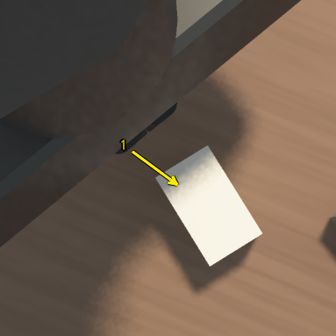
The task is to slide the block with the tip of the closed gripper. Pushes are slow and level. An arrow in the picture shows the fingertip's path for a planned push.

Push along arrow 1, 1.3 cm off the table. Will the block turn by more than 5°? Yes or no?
No
